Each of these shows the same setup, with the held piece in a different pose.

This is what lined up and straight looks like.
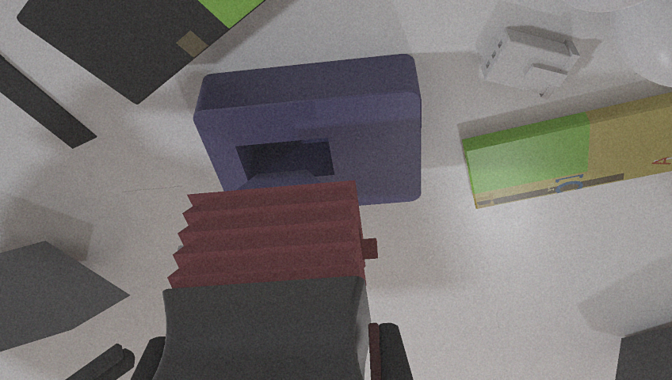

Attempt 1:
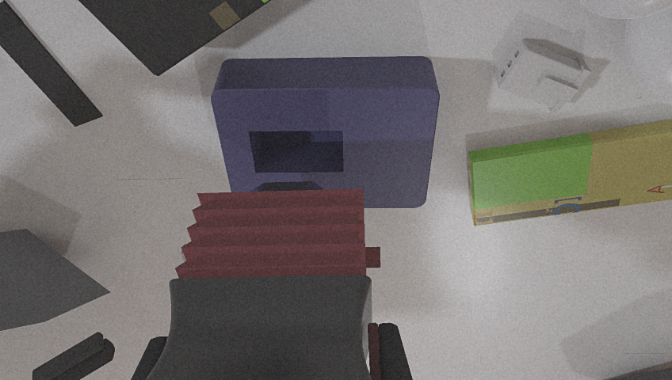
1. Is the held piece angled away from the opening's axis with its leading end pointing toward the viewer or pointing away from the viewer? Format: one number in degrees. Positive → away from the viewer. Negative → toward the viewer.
0

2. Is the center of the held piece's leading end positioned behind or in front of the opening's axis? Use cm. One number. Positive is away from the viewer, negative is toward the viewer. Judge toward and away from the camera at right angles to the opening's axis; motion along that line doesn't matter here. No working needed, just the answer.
0.71

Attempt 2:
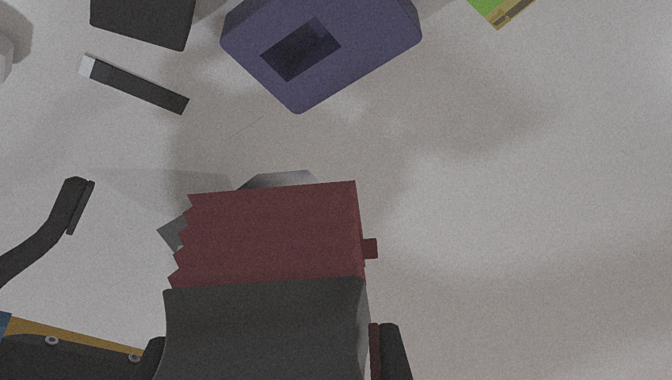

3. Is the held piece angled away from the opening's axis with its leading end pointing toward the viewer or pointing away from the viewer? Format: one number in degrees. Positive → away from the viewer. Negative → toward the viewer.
0

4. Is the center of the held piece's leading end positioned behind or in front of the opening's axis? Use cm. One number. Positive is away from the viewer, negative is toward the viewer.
-0.16
